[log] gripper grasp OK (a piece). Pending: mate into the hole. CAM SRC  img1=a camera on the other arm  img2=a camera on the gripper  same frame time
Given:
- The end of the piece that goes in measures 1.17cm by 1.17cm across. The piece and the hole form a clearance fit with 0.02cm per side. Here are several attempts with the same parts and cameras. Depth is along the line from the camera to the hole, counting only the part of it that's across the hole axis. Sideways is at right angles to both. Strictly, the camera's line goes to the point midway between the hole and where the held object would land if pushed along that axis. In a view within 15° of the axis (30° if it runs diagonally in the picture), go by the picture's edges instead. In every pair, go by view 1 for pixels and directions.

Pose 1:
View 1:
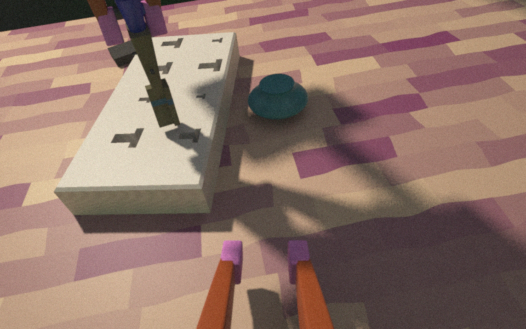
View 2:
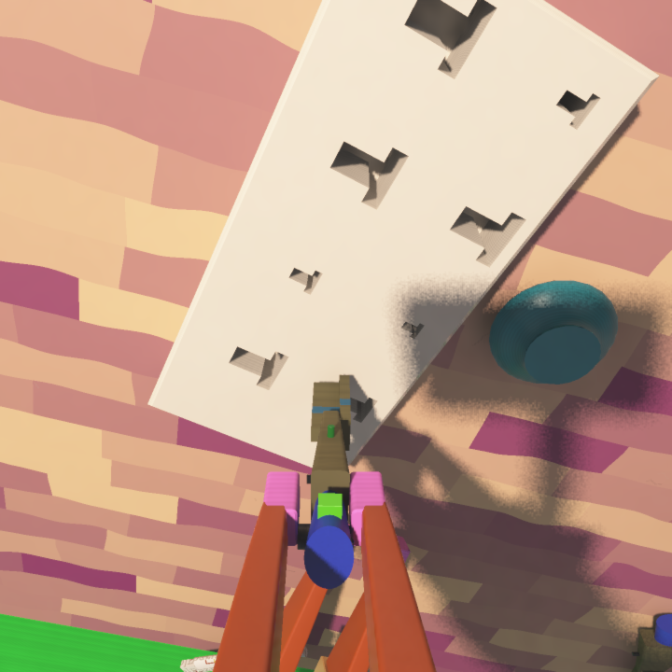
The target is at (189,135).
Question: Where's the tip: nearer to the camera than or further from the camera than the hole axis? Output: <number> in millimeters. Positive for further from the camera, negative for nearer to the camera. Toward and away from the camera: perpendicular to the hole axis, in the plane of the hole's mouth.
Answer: 11
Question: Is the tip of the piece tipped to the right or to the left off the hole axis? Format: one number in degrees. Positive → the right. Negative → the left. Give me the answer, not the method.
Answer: -2.0
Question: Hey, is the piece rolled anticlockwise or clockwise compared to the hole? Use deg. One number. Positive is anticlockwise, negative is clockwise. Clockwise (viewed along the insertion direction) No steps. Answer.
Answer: 26.1

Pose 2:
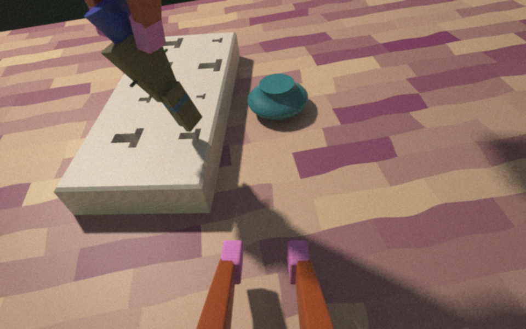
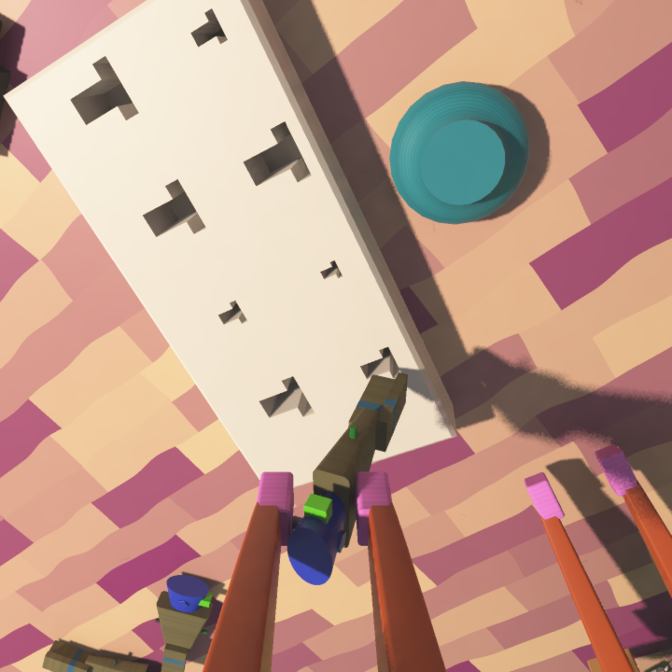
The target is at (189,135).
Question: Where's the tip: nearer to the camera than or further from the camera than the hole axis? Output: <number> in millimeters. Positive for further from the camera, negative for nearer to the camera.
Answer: -3
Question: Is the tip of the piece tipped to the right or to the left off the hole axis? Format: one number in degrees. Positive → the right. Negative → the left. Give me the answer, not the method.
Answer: 14.9
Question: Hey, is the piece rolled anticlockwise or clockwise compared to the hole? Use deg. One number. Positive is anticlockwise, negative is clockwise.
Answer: -27.5

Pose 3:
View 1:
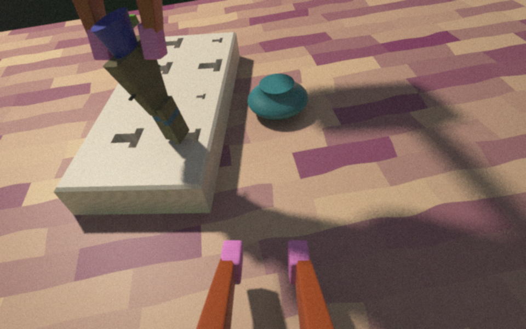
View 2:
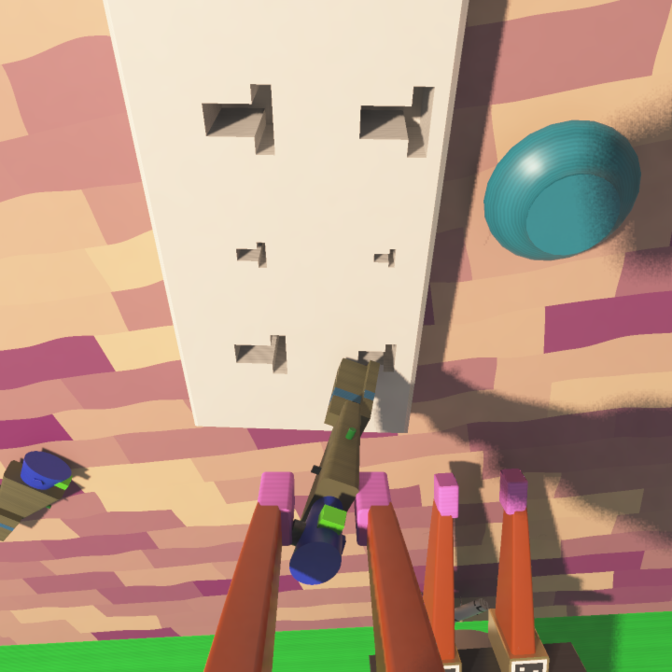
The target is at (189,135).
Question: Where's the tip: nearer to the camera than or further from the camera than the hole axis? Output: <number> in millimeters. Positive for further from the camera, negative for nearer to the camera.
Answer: 0
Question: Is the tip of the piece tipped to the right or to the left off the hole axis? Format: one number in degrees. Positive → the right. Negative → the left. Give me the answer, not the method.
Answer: 7.5
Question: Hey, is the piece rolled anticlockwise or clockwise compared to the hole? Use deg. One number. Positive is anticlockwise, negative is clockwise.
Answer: -16.4

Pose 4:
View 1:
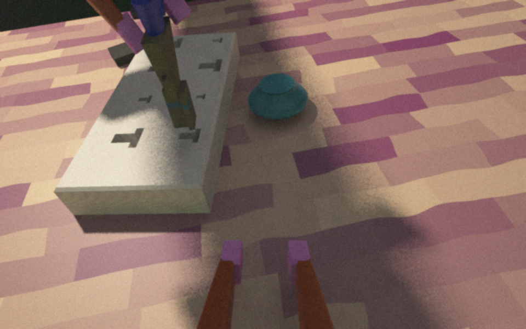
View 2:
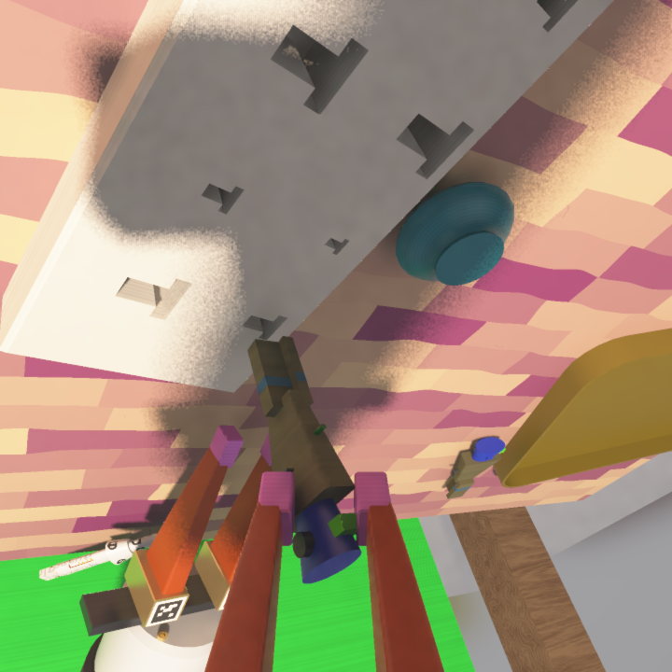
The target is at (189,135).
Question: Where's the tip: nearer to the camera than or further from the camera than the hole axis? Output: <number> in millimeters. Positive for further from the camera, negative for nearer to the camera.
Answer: 0
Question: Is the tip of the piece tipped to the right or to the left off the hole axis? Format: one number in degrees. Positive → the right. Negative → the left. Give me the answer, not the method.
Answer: -1.1
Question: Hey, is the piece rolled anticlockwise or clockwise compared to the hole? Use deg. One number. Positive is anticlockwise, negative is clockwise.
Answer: 7.3

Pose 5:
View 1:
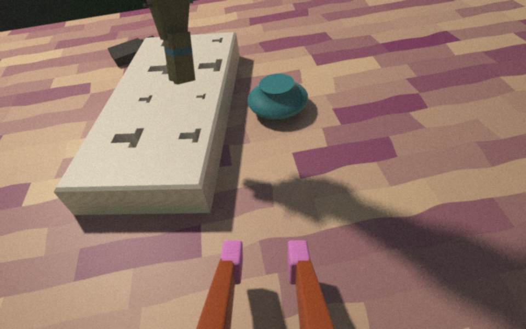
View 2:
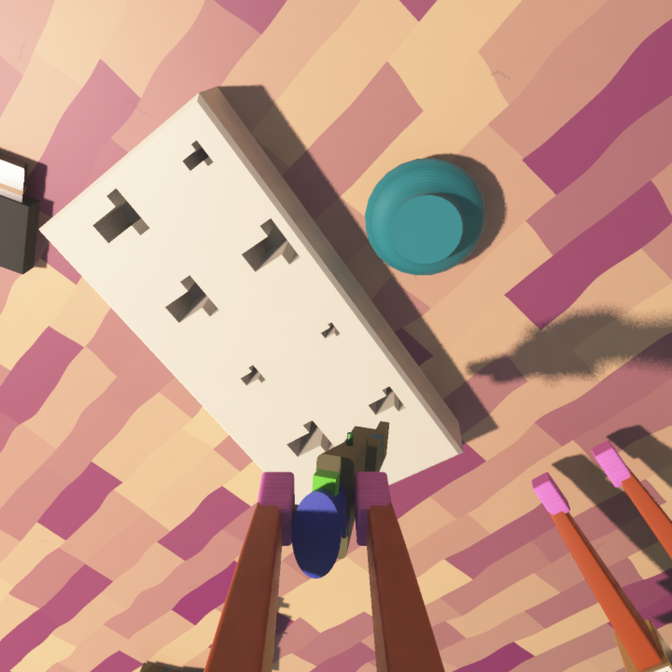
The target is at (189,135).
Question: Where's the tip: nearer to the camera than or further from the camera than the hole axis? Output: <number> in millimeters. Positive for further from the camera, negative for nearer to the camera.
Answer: 8
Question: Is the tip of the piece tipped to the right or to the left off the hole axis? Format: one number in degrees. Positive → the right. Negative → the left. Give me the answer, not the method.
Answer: -10.2
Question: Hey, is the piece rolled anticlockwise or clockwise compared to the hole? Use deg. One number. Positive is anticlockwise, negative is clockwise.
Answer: -36.2
